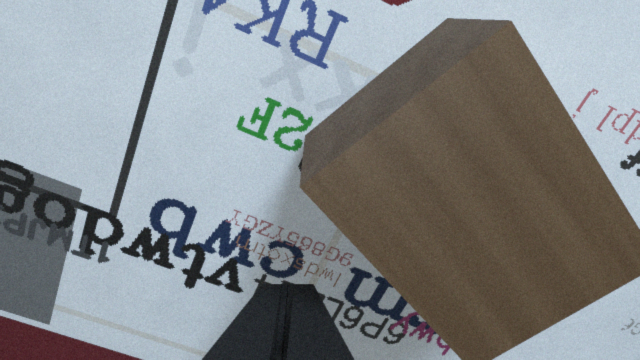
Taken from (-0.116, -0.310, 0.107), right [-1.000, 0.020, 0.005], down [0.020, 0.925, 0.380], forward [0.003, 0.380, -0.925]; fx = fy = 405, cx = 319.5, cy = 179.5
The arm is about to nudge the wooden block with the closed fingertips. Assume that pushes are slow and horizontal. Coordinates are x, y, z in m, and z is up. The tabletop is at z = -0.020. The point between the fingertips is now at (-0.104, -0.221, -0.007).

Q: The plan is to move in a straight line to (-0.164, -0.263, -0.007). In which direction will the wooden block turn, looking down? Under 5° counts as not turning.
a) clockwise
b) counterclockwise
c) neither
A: b

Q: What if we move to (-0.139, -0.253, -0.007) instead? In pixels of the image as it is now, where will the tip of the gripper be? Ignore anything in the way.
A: (394, 206)

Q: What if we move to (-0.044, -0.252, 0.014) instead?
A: (52, 253)
